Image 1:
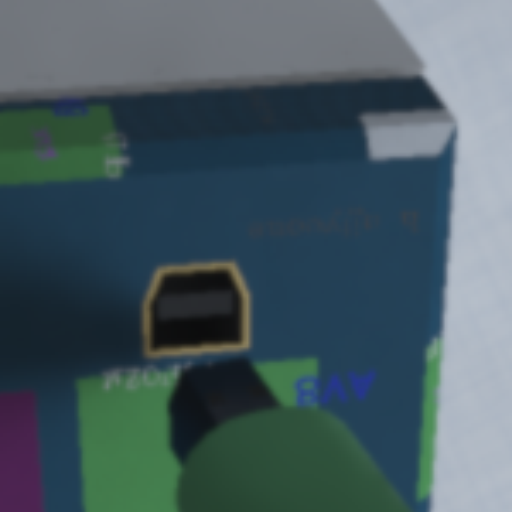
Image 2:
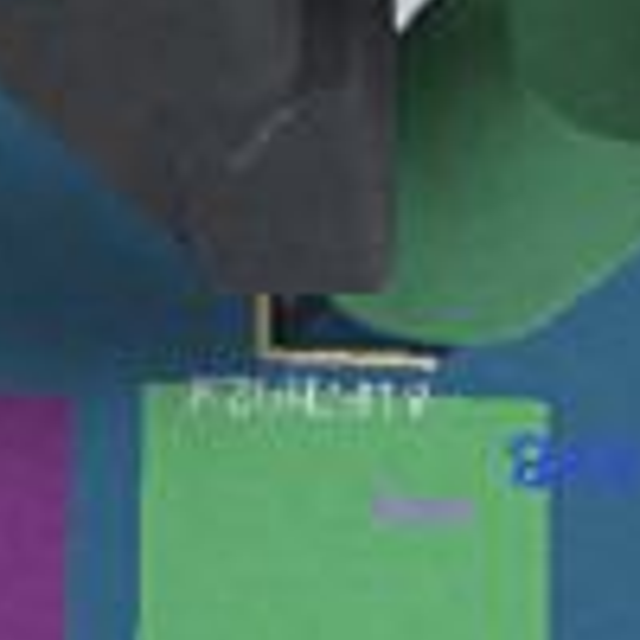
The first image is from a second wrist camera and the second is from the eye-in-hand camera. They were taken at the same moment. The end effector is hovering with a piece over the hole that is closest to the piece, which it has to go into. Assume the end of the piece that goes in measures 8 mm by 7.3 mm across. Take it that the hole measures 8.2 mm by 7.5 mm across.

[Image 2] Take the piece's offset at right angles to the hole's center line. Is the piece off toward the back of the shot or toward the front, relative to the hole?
Toward the front
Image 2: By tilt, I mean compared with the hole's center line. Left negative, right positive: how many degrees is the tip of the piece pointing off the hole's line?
-9.6°
